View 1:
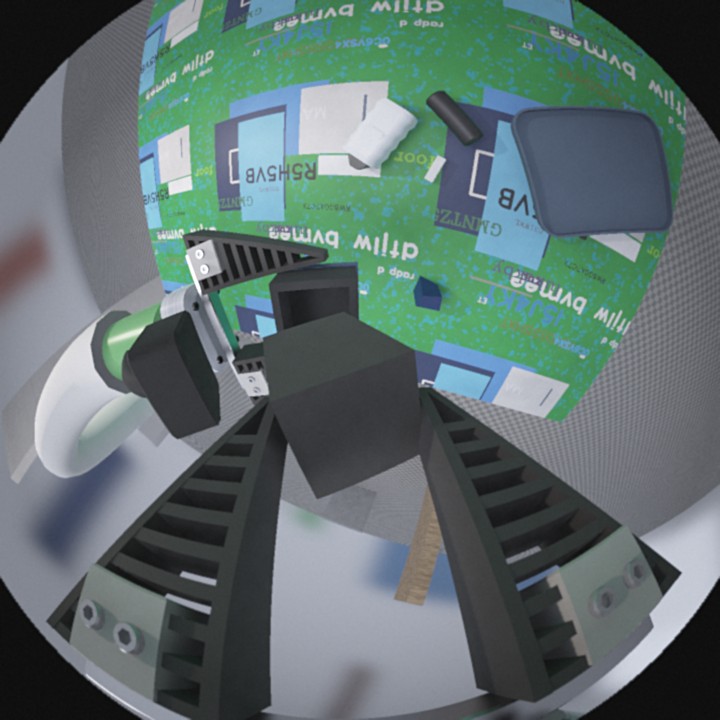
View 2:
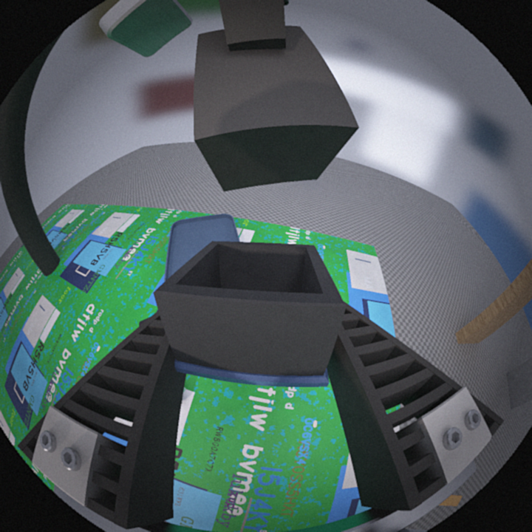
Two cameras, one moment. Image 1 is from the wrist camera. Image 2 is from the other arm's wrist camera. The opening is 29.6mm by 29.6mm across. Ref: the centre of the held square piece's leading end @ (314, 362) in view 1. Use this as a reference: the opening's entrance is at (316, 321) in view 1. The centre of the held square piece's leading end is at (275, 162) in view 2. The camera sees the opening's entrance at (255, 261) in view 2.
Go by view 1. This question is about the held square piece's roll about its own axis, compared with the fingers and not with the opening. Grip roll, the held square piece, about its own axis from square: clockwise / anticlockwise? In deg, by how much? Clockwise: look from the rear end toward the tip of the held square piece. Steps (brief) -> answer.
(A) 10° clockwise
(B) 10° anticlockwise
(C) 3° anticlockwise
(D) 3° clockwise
Across its tip, its midline runs from (275, 375) to (352, 349)
Square in the fingers, that would run from (274, 369) to (352, 355)
So it's rolled about 10° anticlockwise
Answer: B

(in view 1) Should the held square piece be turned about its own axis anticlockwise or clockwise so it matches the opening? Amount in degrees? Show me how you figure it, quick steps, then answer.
Across its tip, its midline runs from (275, 375) to (352, 349)
Matched to the opening, that would run from (274, 370) to (352, 354)
So it's rolled about 8° anticlockwise
Answer: 8° clockwise

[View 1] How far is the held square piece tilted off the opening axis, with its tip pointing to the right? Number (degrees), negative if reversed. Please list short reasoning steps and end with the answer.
Tip at (314, 362)
30 mm back along its center line: (339, 401)
If it were straight, that would be at (307, 425)
The difference has a component of 28.5 px to the right
At about 3.82 px/mm, that's 28.5 / 3.82 = 7.5 mm
Its rear end leans asin(7.5 / 30) = 14° that way, so its tip points to the left
Answer: -14

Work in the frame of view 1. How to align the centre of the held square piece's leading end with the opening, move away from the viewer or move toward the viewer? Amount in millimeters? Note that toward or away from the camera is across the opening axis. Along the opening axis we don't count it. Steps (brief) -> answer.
View 1: tip at (314, 362), opening at (316, 321)
View 2: tip at (275, 162), opening at (255, 261)
Let g be the gap along the axis, d the offset away from view 1's camera, and s the offset to the right in view 1
s ≈ 1.6 mm
In view 1 it looks 14.4 mm out along the axis: 0.43 g + 0.9 d - 0.01 s = 14.4
In view 2 it looks 22.8 mm out along the axis: 0.93 g - 0.13 d + 0.34 s = 22.8
Solving: g = 24.5 mm, d = 4.3 mm
Answer: 4.3 mm toward

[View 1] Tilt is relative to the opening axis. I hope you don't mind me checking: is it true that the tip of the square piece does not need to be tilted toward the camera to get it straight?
No

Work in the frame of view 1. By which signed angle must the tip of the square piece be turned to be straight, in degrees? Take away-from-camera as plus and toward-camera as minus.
-16°

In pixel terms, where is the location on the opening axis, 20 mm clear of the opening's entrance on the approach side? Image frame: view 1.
(312, 345)

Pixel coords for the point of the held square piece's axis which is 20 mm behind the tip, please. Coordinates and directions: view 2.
(262, 103)

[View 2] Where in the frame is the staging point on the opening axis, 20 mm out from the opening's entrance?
(255, 181)

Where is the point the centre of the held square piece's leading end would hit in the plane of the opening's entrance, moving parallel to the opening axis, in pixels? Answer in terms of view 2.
(272, 261)

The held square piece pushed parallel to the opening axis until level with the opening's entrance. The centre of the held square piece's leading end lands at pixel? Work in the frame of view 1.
(318, 330)

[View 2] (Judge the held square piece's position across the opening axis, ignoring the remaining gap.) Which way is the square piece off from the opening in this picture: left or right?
right

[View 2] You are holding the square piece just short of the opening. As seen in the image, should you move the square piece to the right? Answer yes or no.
No
